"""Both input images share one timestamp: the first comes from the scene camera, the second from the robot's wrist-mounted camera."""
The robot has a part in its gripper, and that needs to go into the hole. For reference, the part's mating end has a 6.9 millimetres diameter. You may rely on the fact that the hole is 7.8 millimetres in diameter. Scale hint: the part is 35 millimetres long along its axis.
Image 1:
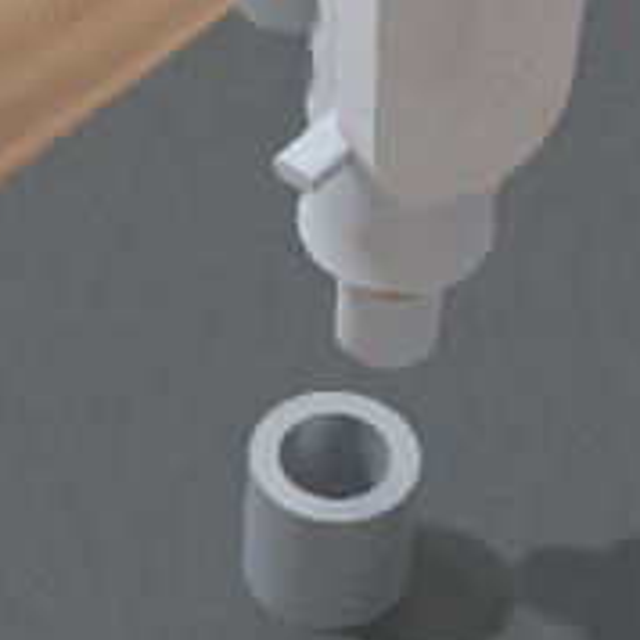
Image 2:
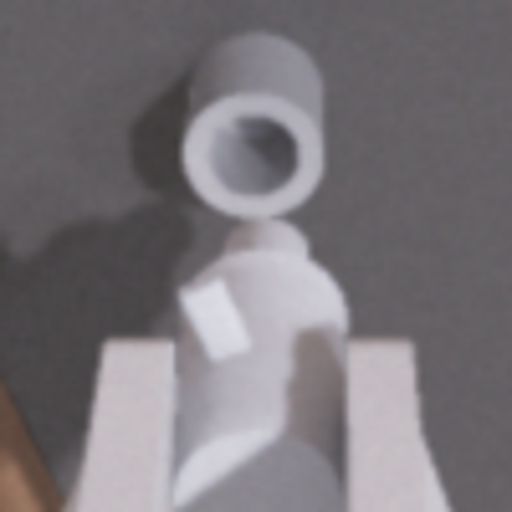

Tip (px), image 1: (386, 332)
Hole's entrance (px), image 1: (335, 455)
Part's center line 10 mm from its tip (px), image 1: (395, 229)
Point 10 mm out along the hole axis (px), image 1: (343, 358)
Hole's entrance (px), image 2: (254, 156)
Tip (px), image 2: (265, 253)
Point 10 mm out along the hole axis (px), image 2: (251, 213)
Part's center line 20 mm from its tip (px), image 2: (262, 384)
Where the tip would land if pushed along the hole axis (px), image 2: (267, 198)
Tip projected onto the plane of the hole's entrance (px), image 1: (377, 424)
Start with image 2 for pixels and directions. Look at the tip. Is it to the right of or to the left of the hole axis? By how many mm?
1.3 mm right
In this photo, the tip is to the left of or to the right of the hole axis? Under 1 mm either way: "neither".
Right
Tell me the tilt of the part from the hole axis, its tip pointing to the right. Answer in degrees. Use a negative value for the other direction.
0
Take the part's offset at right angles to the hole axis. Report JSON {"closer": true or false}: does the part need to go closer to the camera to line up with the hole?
{"closer": true}
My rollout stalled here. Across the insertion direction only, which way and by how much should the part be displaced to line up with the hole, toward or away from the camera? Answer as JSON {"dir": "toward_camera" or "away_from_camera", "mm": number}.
{"dir": "toward_camera", "mm": 4.0}
